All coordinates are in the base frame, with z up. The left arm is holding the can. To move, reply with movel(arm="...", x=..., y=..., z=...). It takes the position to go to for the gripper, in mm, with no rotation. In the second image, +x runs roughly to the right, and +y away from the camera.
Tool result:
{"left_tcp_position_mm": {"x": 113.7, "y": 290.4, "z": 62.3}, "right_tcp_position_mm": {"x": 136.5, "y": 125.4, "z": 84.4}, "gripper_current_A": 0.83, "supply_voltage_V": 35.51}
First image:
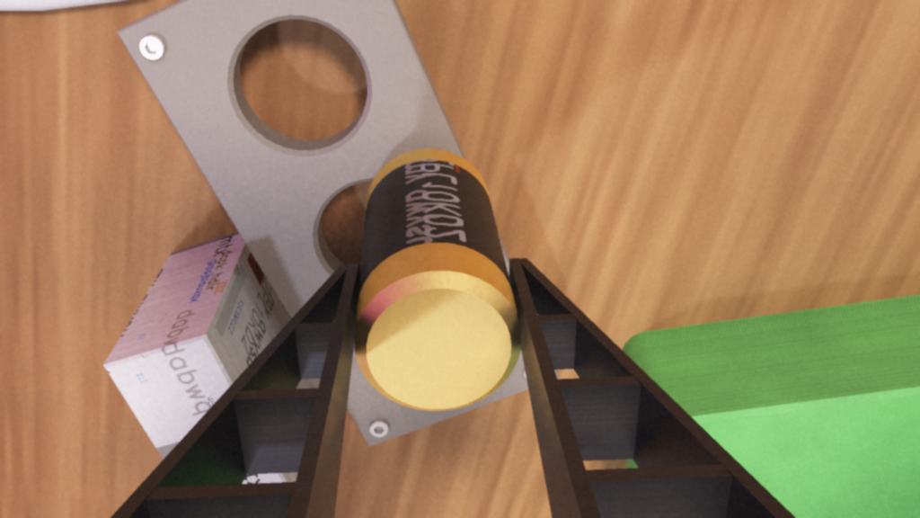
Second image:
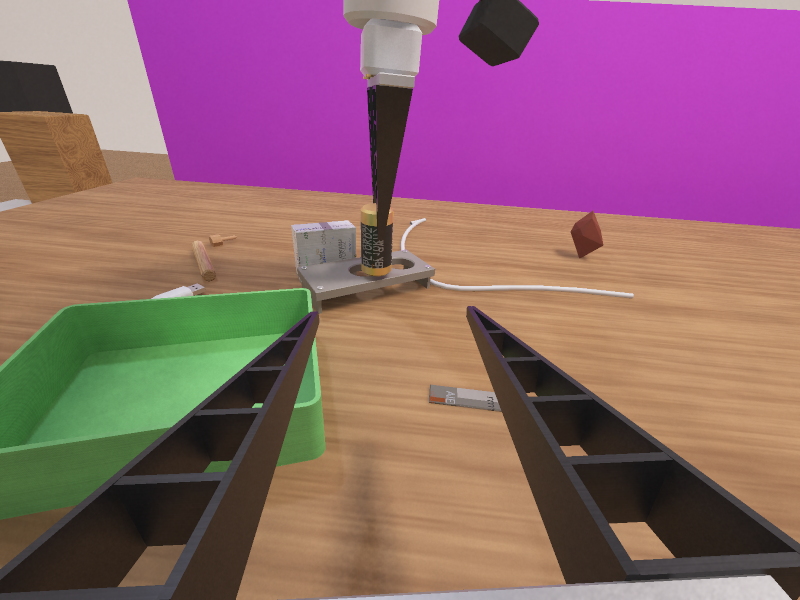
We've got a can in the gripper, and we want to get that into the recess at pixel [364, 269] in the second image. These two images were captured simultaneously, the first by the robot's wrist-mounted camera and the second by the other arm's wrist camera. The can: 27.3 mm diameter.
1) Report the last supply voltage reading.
35.51 V
